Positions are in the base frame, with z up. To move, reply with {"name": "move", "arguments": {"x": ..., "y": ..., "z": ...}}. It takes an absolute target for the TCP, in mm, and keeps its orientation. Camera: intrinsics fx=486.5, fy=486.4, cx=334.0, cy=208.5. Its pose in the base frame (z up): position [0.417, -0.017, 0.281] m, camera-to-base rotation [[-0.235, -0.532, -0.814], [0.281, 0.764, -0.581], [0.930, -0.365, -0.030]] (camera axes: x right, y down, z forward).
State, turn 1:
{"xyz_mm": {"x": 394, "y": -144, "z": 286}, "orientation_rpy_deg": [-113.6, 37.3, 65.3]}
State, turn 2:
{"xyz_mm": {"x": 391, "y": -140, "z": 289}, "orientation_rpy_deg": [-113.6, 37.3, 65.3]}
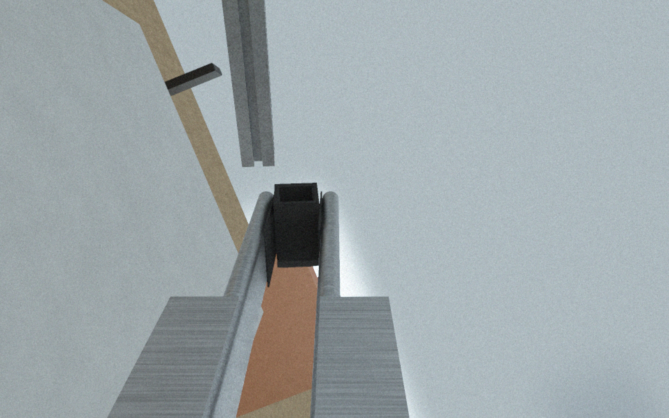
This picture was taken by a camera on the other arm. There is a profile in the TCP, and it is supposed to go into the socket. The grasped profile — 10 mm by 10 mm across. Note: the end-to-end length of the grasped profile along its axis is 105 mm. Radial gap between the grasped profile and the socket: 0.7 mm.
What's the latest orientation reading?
[-113.6, 37.3, 65.3]
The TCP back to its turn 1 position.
{"name": "move", "arguments": {"x": 394, "y": -144, "z": 286}}
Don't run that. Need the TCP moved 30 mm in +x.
{"name": "move", "arguments": {"x": 421, "y": -140, "z": 289}}
